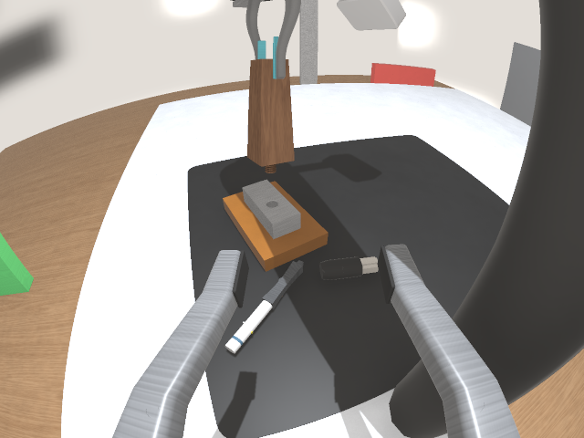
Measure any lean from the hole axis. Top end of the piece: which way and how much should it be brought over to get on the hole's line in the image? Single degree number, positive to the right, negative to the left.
-2°
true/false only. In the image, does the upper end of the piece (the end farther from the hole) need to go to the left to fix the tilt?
true
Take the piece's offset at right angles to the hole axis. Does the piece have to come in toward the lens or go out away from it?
in
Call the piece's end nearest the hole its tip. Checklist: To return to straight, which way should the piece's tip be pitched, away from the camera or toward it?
The tip should be pitched 10° away from the camera.
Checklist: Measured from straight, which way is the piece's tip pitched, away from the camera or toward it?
The tip is pitched 10° toward the camera.
